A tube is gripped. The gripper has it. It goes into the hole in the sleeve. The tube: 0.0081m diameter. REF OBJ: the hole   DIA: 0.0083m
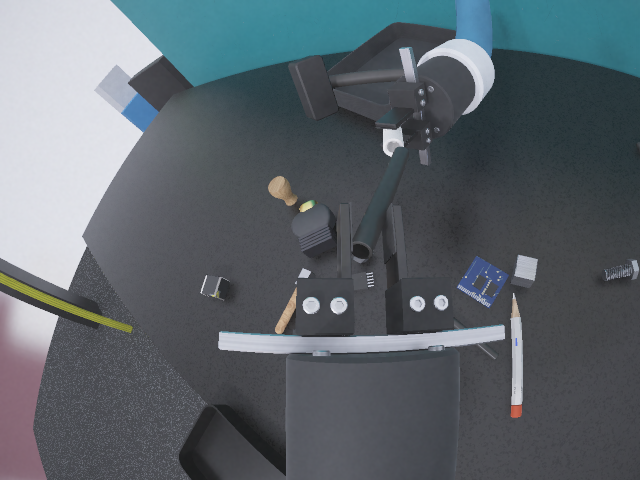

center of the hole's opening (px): [393, 147]
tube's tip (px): [401, 153]
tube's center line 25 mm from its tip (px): [391, 178]
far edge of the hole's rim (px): [393, 153]
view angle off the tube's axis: 29 deg
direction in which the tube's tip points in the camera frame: [0.39, -0.67, 0.63]
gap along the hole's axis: 3.0 cm
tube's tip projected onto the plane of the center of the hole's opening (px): [398, 128]
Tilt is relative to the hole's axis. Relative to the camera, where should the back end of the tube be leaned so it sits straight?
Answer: Away from the camera
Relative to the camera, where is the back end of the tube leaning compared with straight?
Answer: Toward the camera
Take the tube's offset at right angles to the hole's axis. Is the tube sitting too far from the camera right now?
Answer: No
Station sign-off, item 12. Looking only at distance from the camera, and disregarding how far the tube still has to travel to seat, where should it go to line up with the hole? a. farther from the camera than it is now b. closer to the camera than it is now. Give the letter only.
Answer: a
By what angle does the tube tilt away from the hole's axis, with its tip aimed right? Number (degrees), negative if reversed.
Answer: +13
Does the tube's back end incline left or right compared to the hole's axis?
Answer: left
